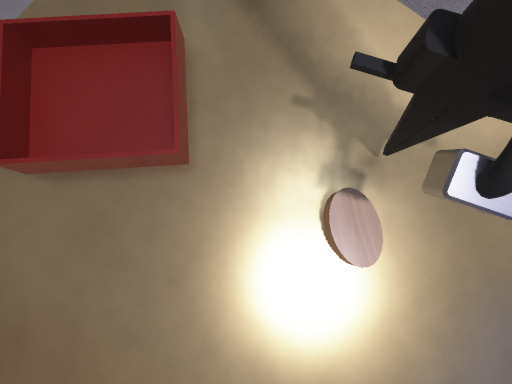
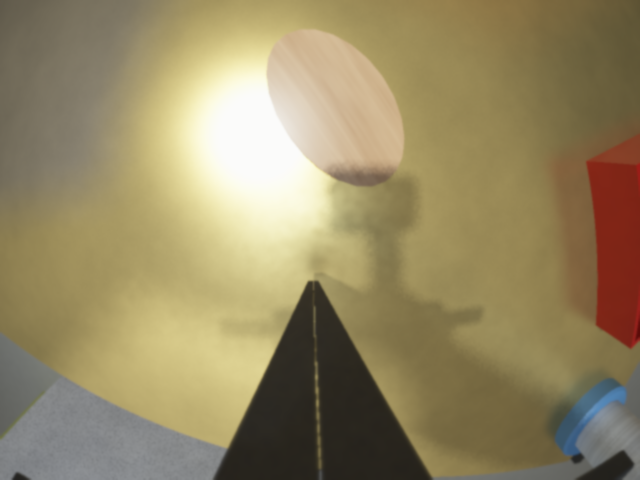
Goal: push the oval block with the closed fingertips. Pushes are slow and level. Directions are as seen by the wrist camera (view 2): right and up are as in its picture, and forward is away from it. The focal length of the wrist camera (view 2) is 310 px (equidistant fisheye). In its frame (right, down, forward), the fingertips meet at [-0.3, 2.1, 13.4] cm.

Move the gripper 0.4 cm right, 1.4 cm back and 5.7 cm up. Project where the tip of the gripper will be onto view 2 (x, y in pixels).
[323, 148]

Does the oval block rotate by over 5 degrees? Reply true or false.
false

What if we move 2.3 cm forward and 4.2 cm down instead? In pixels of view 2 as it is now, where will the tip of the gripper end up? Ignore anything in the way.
[314, 358]

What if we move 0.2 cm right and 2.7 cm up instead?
[317, 224]
